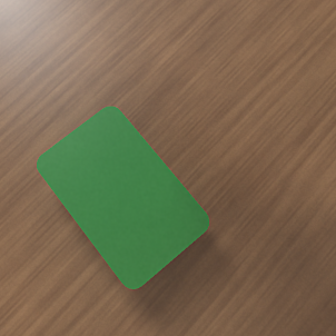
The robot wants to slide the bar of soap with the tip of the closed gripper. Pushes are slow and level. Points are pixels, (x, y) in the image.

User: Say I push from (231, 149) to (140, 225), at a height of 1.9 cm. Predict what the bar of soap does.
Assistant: It slides, and turns clockwise by about 35° (seen from above).
